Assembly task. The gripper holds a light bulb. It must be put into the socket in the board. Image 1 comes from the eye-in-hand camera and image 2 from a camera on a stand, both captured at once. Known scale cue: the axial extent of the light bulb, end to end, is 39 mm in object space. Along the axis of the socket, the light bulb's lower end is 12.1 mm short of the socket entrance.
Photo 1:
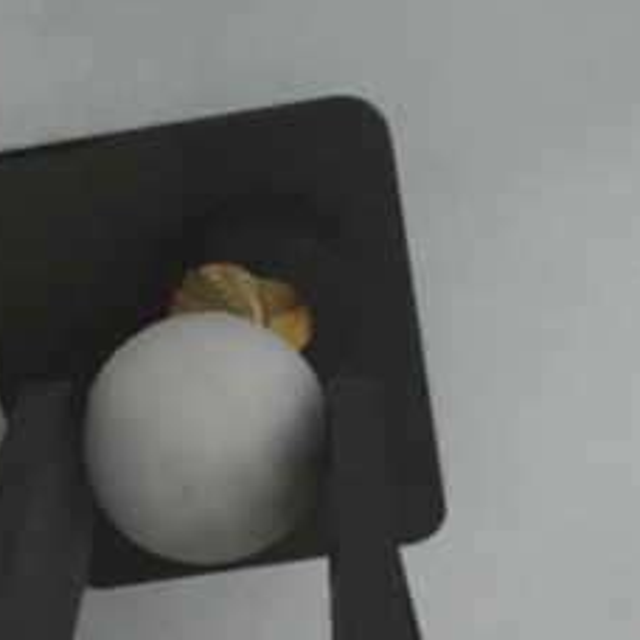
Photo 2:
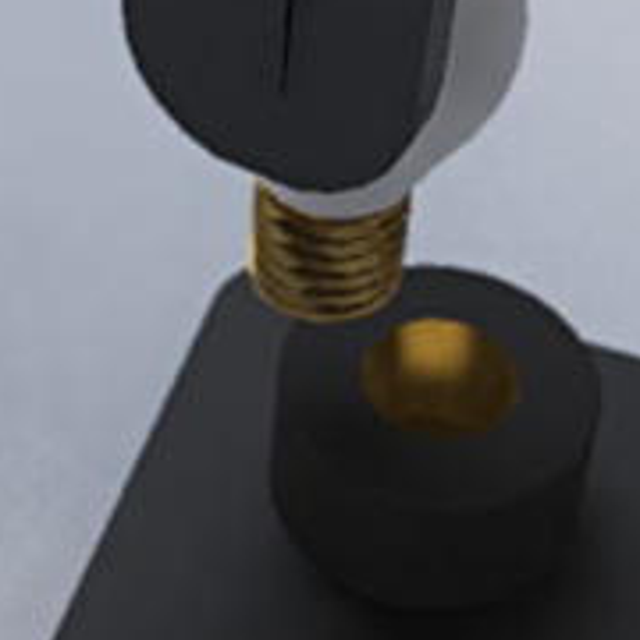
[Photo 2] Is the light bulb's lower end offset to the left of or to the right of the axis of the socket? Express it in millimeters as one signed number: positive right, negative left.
-10.0

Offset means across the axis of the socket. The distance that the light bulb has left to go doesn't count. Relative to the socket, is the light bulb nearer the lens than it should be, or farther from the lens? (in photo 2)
Nearer

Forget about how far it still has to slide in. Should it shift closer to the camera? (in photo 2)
No
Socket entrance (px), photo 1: (264, 322)
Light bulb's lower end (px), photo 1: (221, 306)
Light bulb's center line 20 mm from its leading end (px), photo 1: (211, 400)
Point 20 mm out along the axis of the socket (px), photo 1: (260, 407)
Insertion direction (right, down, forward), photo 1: [-0.02, -0.47, 0.88]
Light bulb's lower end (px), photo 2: (324, 270)
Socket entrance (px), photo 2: (440, 378)
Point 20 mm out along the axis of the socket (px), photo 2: (468, 203)
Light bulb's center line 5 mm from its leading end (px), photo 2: (329, 224)
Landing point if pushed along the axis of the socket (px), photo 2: (313, 373)
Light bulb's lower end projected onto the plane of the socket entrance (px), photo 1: (226, 261)

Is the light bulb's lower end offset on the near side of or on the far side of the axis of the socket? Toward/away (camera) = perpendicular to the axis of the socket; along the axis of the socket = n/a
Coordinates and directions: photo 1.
Near side
